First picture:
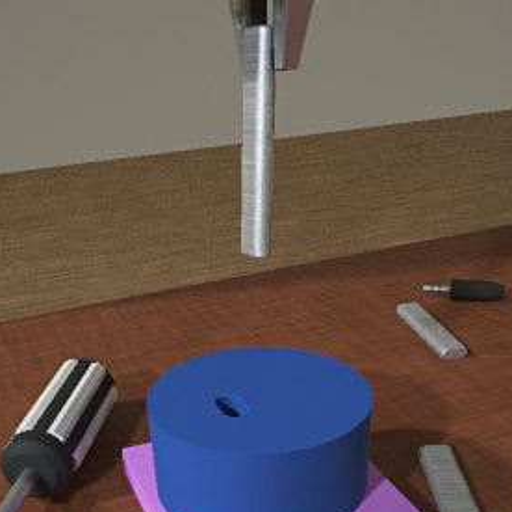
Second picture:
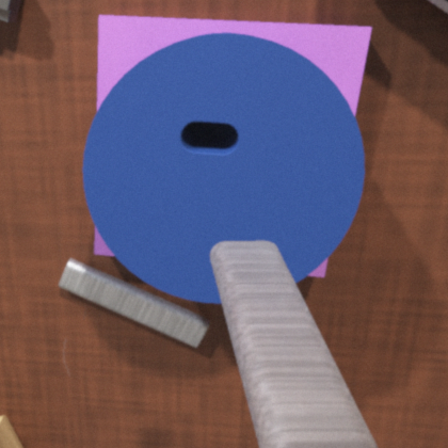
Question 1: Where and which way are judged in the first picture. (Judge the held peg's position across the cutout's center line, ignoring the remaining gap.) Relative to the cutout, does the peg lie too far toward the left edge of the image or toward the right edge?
It lies too far toward the right edge.
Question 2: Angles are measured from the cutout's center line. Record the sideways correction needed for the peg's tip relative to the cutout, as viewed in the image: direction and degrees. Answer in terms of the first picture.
Right, 3°
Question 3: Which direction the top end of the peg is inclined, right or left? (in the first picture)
It is inclined to the right.
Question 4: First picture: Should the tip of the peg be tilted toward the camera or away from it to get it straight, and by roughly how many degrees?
Away from the camera, 11°
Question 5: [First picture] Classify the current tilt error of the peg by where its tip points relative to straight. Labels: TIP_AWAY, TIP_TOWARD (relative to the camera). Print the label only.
TIP_TOWARD
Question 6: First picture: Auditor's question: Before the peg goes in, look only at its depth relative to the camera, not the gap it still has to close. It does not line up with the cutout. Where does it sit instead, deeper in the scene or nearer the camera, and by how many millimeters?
Deeper in the scene, 11 mm
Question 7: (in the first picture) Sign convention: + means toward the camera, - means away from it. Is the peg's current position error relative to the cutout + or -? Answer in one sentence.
The error is -.
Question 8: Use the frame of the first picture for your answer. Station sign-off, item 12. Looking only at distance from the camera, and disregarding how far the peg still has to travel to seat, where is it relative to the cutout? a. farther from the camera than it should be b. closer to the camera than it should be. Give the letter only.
a
